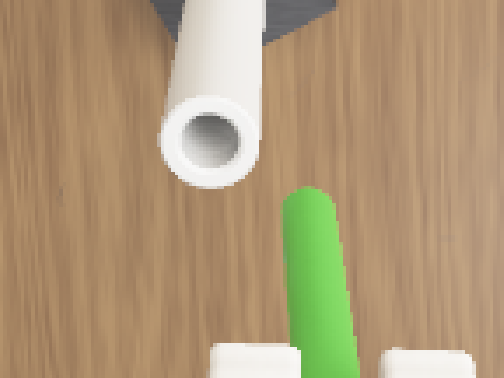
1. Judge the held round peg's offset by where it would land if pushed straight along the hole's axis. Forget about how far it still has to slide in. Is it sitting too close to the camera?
Yes
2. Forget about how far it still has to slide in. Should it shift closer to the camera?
No
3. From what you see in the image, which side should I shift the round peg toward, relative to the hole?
The left
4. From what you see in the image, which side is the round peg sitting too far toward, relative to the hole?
The right
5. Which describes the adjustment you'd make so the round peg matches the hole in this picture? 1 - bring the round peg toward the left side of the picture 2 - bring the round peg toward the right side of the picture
1
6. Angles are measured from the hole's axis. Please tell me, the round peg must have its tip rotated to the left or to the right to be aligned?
To the right.
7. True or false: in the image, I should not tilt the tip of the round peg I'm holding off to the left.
True
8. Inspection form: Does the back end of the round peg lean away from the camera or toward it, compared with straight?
The back end leans 2° toward the camera.
